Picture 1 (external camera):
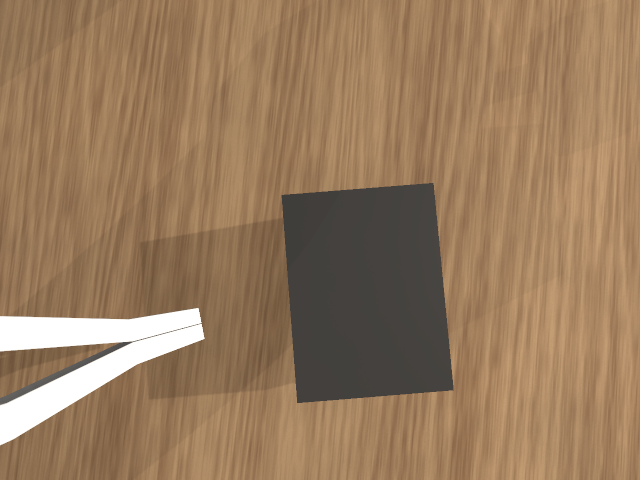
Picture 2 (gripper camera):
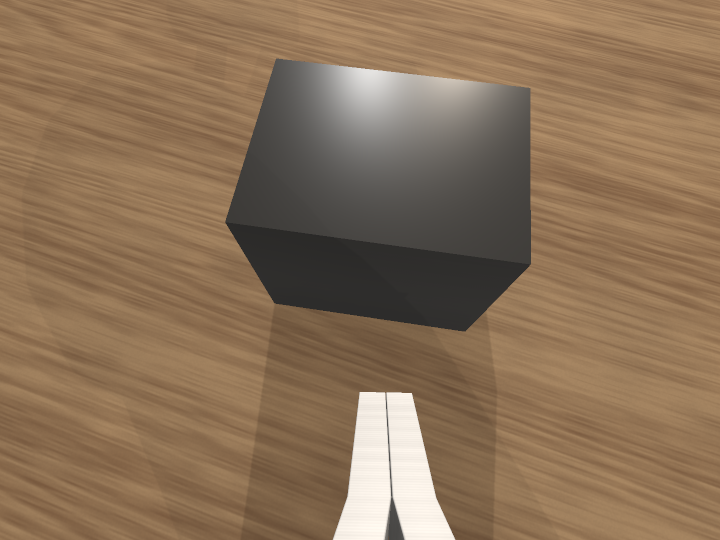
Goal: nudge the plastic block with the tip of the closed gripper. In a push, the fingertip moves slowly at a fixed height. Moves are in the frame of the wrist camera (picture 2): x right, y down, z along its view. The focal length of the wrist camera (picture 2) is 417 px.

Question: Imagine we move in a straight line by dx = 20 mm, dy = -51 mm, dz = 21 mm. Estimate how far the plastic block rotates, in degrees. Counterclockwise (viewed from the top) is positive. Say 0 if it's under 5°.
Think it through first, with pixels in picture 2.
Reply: The push goes from (384, 415) to (445, 227).
In picture 2, it goes mostly up.
The center of mass is at (382, 212). Projected to the push's height, it's at (386, 174).
The push's line passes right of the center of mass.
Pushing up, right of the center of mass, turns it counterclockwise.
Answer: 17
